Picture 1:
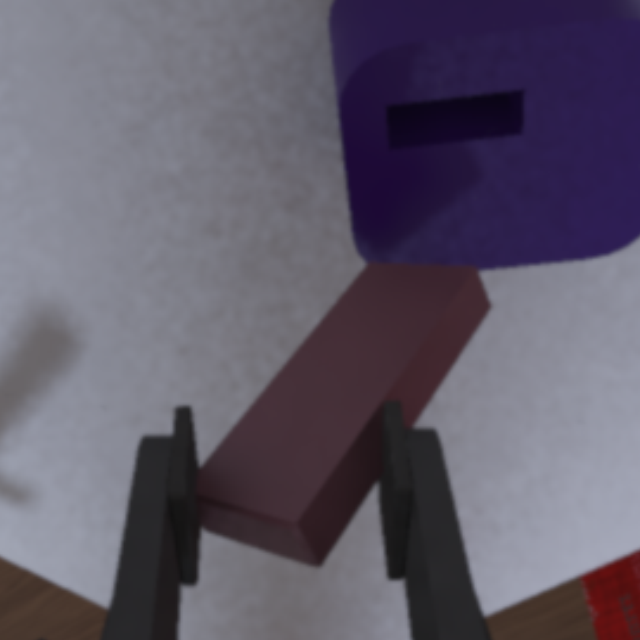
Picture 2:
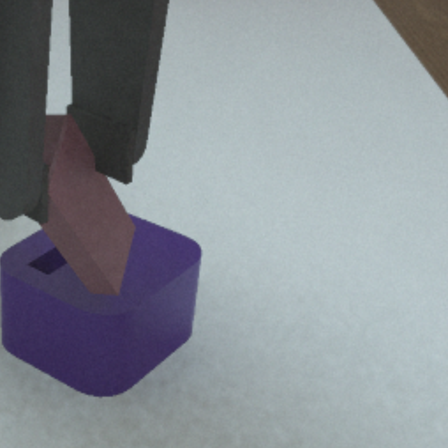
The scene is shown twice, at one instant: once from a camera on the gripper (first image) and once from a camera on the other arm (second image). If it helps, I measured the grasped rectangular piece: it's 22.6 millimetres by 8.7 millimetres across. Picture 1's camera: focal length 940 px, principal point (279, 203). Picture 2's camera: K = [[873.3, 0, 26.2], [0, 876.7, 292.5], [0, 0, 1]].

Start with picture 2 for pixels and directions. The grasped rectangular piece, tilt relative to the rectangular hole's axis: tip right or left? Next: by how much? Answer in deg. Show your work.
Tip at (114, 261)
50 mm back along its center line: (52, 166)
If it were straight, that would be at (123, 99)
The difference has a component of 68.6 px left
At about 3.92 px/mm, that's 68.6 / 3.92 = 17.5 mm
Its back end leans asin(17.5 / 50) = 20° that way, so its tip points right
Answer: 20° right

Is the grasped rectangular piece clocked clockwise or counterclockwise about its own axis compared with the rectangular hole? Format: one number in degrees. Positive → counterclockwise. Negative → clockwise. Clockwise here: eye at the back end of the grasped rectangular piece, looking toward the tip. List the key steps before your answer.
Across its tip, its midline runs from (102, 260) to (125, 261)
Matched to the rectangular hole, that would run from (104, 256) to (124, 265)
So it's rolled about 19° counterclockwise
Answer: +19

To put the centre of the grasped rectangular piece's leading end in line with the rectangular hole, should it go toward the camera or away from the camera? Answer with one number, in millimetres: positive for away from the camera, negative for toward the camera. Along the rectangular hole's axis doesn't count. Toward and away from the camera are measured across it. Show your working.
Picture 2: tip at (114, 261), rectangular hole at (60, 255)
Picture 1: tip at (430, 281), rectangular hole at (455, 120)
Let g be the gap along the axis, d the offset away from picture 2's camera, and s the offset to the right in picture 2
s ≈ 16.5 mm
In picture 2 it looks -1.5 mm out along the axis: 0.85 g + 0.53 d - 0.02 s = -1.5
In picture 1 it looks -12.1 mm across the axis (right is positive): 0.91 d + 0.42 s = -12.1
Solving: g = 11.7 mm, d = -20.9 mm
Answer: +20.9

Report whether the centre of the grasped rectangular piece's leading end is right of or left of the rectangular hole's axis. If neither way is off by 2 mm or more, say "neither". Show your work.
Tip at (114, 261), rectangular hole at (60, 255)
Gap along the axis ≈ 11.5 mm
Pushed straight in, it lands at (112, 293)
Its miss has a component of 52.8 px right
Scale that way ≈ 3.2 px/mm
Offset = 52.8 / 3.2 = 16.5 mm
Answer: right

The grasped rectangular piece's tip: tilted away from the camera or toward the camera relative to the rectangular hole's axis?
away

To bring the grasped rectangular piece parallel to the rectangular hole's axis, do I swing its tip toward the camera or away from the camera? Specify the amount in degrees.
29° toward

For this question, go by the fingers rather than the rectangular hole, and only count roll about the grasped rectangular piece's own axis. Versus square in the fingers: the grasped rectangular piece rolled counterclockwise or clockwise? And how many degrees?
27° counterclockwise
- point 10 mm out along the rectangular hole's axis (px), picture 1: (465, 154)
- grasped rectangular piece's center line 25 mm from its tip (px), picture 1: (359, 376)
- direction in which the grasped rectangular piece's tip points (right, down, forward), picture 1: [0.55, -0.57, 0.61]
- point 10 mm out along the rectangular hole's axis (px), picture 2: (61, 228)
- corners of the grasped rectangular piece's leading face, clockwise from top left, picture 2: (110, 229), (133, 230), (117, 294), (94, 292)
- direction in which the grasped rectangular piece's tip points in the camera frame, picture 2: [0.39, 0.44, 0.81]
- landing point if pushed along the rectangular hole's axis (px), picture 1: (421, 239)

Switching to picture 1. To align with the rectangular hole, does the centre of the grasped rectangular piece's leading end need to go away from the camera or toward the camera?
toward

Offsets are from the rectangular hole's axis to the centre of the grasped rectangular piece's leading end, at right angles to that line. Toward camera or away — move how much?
24.3 mm toward the camera.
